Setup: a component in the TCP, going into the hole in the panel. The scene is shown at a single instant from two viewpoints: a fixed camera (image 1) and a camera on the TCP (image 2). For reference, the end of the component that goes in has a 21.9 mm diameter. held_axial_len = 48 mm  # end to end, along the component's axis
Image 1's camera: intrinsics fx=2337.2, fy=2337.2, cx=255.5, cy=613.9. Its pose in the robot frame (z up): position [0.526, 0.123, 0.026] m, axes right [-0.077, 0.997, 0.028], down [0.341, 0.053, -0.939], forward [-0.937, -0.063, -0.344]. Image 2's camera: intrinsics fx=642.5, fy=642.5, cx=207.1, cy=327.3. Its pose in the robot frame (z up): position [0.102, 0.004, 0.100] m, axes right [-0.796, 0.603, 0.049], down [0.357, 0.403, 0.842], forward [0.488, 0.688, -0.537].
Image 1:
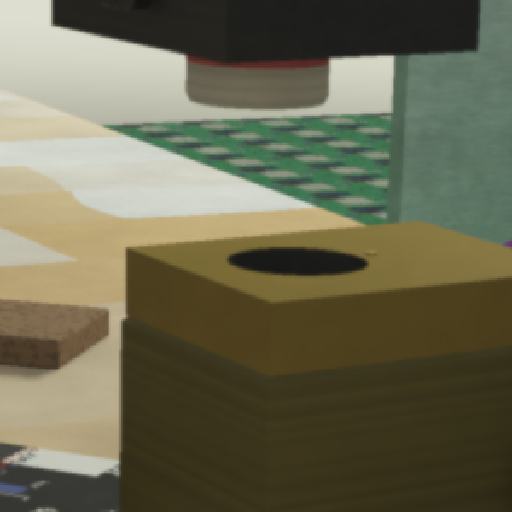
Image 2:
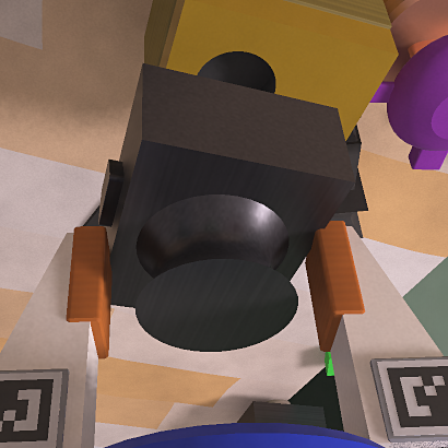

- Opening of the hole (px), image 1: (297, 261)
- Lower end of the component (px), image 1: (257, 100)
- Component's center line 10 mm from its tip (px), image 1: (258, 33)
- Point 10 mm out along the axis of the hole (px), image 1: (299, 198)
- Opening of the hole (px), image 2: (234, 88)
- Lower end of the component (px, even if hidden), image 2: (206, 150)
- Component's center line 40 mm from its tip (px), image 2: (214, 278)
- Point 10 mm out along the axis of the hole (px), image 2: (237, 112)
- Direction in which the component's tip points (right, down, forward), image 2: [-0.05, -0.84, 0.54]
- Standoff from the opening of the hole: 26 mm
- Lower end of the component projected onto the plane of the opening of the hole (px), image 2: (201, 84)
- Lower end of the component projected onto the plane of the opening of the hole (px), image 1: (252, 267)

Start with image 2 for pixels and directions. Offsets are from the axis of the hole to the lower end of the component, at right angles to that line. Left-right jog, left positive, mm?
-9 mm

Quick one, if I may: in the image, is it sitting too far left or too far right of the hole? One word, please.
left

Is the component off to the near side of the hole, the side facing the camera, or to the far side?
near

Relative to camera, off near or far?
Near

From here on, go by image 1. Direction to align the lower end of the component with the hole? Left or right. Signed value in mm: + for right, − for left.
7

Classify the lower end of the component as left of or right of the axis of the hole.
Left
